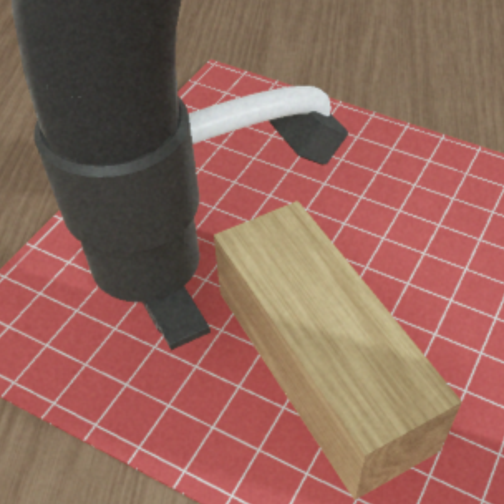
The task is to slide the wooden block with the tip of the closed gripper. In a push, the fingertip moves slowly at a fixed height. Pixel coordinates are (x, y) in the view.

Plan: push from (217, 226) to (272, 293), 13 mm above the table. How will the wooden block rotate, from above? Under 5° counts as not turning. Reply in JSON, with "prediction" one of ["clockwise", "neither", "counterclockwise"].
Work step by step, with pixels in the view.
In the view, it goes mostly down.
The center of mass is at (324, 340). Projected to the push's height, it's at (322, 355).
The push's line passes through the center of mass.
Pushing down, through the center of mass, slides it with almost no turn.
Answer: {"prediction": "neither"}
